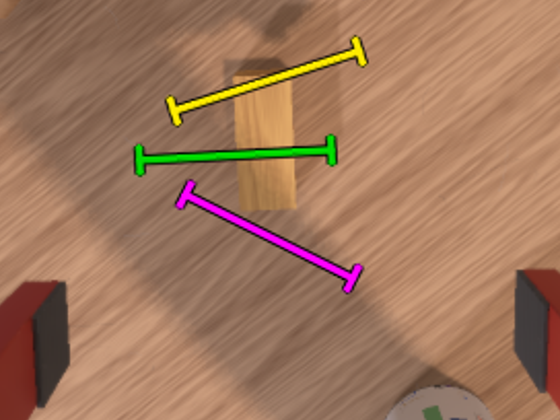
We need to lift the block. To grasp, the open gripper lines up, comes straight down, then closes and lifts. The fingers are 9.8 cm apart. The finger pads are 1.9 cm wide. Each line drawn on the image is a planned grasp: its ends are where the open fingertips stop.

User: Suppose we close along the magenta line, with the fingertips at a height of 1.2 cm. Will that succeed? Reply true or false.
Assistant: false
